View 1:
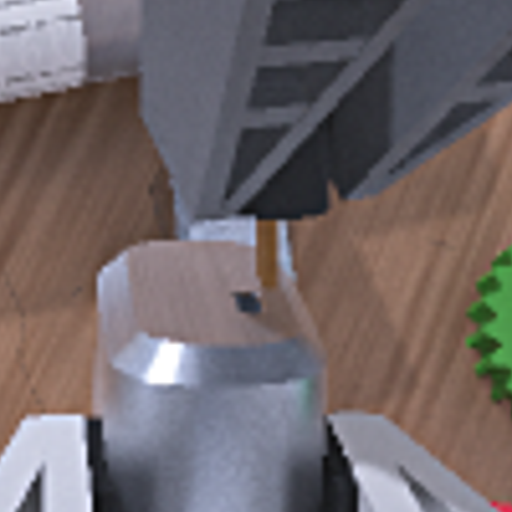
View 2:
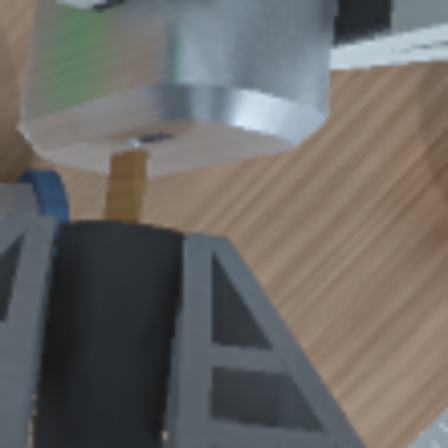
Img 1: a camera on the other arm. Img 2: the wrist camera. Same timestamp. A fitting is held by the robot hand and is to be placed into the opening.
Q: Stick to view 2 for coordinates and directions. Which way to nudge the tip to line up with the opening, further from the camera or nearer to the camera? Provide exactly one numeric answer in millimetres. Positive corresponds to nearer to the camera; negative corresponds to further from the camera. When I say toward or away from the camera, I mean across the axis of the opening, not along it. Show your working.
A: View 2: tip at (129, 152), opening at (153, 139)
View 1: tip at (266, 282), opening at (249, 302)
Let g be the gap along the axis, d the offset away from view 2's camera, and s the offset to the right in view 2
s ≈ -1.9 mm
In view 2 it looks 1.3 mm out along the axis: 0.98 g + 0.2 d = 1.3
In view 1 it looks 1.3 mm across the axis (right is positive): -0.6 d - 0.8 s = 1.3
Solving: g = 1.3 mm, d = 0.4 mm
Final answer: 0.4
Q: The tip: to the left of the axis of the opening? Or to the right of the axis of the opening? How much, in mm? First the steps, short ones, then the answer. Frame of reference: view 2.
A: Tip at (129, 152), opening at (153, 139)
Gap along the axis ≈ 1.3 mm
Pushed straight in, it lands at (131, 137)
Its miss has a component of 22.4 px to the left
Scale that way ≈ 11.54 px/mm
Offset = 22.4 / 11.54 = 1.9 mm
Final answer: left, 1.9 mm
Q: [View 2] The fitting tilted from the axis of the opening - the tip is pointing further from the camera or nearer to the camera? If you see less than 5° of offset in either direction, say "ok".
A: ok
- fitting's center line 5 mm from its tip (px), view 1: (268, 222)
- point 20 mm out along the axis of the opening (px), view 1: (256, 58)
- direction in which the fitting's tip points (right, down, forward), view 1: [0.00, 0.97, 0.23]
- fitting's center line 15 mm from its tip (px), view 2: (109, 326)
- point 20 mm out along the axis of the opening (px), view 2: (128, 372)
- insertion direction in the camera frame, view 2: [0.10, -0.97, 0.21]
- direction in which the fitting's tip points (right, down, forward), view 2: [0.10, -0.97, 0.20]
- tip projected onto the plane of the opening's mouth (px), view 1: (265, 297)
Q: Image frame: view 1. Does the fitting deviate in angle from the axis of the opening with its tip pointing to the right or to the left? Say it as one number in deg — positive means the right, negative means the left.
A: 0
